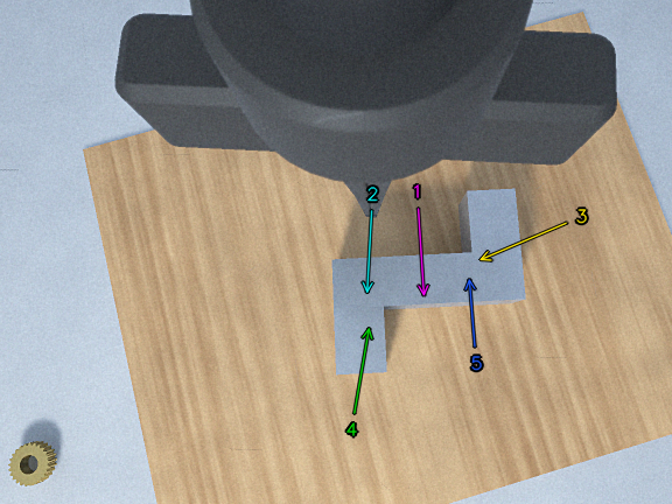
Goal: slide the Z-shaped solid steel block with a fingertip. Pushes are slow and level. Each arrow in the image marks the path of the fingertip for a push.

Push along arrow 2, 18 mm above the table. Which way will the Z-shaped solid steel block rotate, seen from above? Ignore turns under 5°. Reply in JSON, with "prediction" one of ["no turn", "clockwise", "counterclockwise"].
{"prediction": "counterclockwise"}
